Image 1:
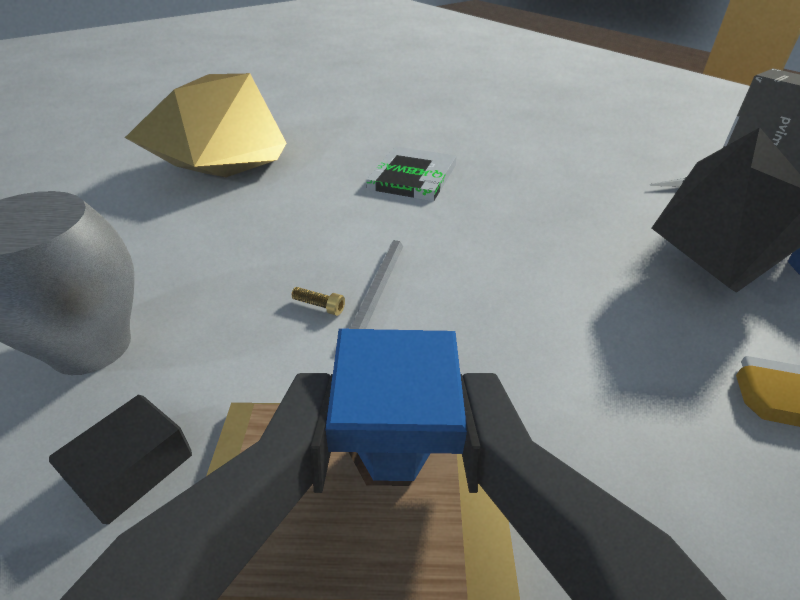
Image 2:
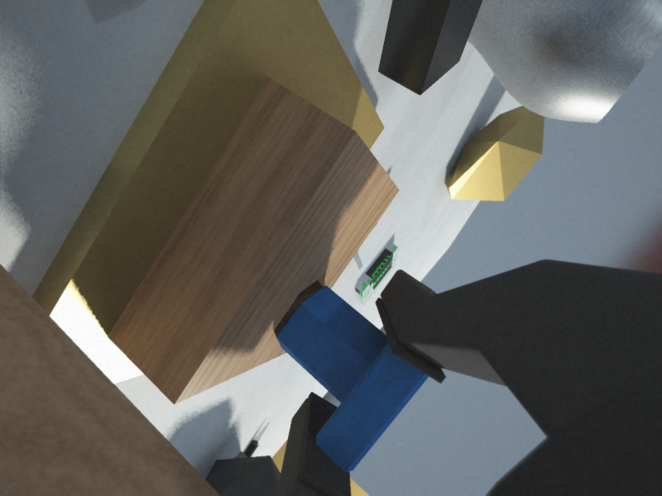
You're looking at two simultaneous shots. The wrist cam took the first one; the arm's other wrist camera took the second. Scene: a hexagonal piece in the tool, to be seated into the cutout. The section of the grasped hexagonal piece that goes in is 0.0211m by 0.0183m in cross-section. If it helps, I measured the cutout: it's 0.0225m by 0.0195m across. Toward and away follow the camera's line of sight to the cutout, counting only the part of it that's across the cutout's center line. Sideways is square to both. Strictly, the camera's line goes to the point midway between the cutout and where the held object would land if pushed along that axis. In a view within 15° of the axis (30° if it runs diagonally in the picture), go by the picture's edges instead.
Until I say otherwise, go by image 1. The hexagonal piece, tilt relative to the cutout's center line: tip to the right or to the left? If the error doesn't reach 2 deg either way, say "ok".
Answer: ok
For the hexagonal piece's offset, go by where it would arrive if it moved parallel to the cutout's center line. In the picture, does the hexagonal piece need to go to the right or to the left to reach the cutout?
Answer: It needs to go to the left.
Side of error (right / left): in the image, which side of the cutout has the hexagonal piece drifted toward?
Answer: Right
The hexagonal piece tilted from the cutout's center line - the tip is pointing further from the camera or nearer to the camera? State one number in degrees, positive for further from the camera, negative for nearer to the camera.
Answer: 1
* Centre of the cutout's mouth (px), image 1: (389, 452)
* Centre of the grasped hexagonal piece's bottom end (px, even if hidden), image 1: (394, 450)
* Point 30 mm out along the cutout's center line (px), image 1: (387, 381)
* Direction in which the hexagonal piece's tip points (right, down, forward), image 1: [-0.03, 0.74, 0.67]
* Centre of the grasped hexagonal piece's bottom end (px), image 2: (302, 315)
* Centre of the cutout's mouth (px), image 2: (301, 308)
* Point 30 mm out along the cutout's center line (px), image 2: (393, 383)
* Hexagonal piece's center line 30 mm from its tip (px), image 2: (392, 394)
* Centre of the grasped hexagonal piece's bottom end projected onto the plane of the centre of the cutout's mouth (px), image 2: (298, 312)
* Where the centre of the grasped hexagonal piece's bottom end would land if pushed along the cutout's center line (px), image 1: (394, 453)
